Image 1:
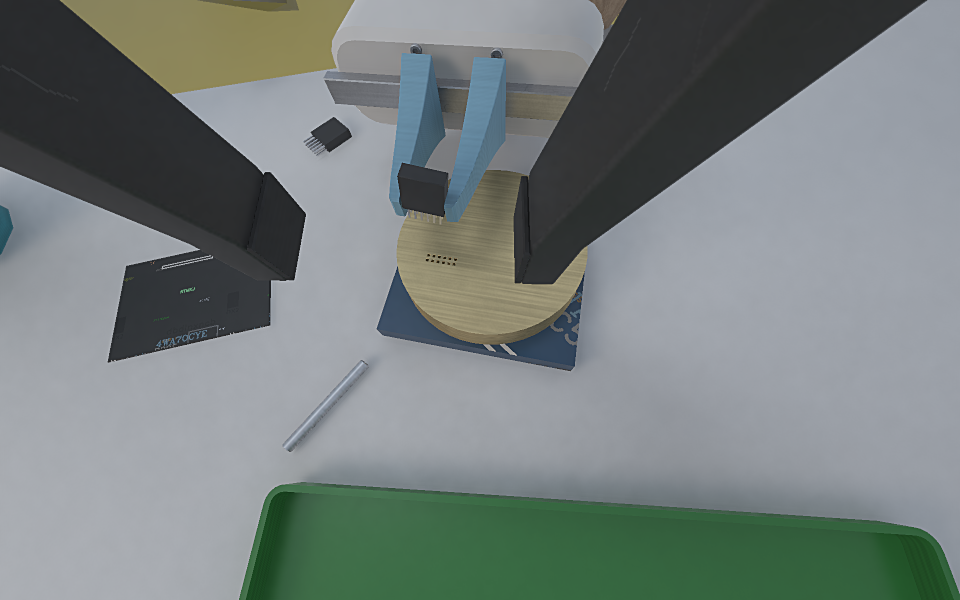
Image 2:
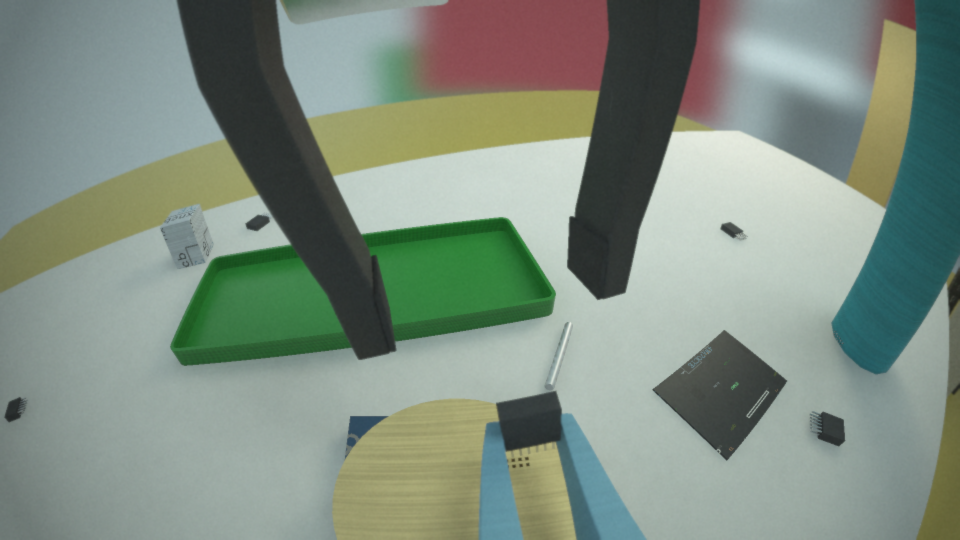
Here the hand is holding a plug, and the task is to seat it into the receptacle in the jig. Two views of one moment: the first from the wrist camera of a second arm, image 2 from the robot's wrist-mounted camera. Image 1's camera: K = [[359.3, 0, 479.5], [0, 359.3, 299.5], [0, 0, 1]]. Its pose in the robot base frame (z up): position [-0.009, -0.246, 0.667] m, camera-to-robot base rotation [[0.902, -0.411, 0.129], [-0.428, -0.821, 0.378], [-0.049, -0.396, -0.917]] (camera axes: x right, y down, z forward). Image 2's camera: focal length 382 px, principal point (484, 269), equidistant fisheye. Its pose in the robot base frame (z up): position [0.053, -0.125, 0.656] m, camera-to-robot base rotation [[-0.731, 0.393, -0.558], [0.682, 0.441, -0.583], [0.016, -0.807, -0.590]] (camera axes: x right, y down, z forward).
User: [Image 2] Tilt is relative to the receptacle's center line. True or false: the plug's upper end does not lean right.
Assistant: true
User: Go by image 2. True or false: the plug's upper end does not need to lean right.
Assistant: false
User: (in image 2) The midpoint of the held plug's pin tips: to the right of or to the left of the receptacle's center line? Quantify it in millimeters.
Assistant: Right, 6.2 mm
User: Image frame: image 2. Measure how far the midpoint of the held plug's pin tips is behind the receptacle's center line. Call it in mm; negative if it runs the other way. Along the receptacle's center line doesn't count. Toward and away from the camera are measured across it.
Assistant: -4.0
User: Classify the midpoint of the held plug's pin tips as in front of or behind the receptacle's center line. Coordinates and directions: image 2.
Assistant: In front
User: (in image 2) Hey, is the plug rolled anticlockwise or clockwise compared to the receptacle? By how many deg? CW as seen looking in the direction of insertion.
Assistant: Anticlockwise, 1°
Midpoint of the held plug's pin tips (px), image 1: (425, 217)
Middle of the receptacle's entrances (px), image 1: (441, 259)
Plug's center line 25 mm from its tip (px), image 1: (423, 175)
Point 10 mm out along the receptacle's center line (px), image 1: (437, 248)
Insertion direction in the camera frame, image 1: [0.05, 0.40, 0.92]
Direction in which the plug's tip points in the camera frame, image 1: [-0.10, 0.36, 0.93]
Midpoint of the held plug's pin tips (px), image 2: (532, 448)
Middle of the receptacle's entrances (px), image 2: (510, 463)
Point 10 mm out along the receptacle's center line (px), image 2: (512, 451)
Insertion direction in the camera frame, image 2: [-0.02, 0.81, 0.59]
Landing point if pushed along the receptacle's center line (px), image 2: (525, 476)
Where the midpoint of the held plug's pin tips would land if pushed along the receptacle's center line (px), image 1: (434, 247)
